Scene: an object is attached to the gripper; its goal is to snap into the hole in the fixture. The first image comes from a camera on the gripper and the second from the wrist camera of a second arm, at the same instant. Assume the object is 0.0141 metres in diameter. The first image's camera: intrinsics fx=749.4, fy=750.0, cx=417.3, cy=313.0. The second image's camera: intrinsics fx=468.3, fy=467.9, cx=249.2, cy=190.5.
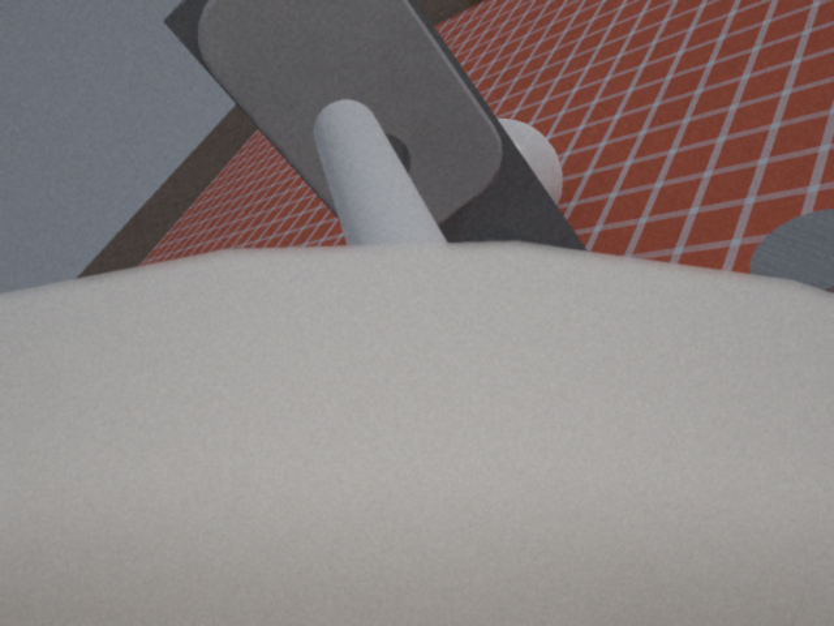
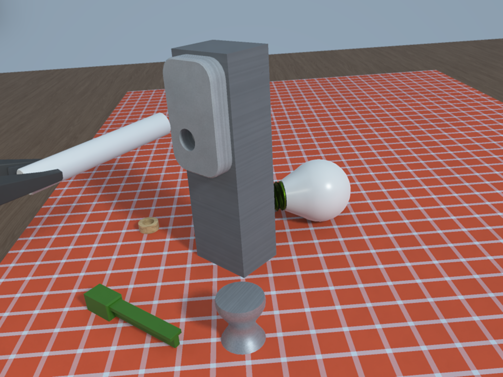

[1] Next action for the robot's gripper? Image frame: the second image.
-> Tilt the object's tail end 3.2 degrees up in the image, pivoting on its tip. Move the object 14.7 mm down in the image and 6.1 mm away from the camera. Then push it straight in.
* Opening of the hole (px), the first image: [380, 163]
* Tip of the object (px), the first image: [346, 132]
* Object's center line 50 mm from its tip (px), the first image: [386, 225]
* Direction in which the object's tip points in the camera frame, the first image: [-0.21, -0.50, 0.84]
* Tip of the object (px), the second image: [162, 123]
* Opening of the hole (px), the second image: [187, 140]
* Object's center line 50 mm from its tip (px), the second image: [92, 153]
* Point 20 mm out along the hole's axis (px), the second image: [163, 149]
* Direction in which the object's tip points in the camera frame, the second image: [0.65, -0.42, 0.64]
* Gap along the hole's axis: 17.4 mm
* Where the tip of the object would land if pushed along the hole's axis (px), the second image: [184, 116]
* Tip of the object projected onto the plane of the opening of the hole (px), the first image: [339, 113]
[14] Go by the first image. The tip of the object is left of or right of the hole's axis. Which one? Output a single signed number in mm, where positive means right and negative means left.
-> -4.6
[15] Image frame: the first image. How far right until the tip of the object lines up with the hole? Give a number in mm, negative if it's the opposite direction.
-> +4.6
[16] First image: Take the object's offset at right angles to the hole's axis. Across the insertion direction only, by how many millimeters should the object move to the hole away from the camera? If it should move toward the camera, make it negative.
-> +15.3 mm
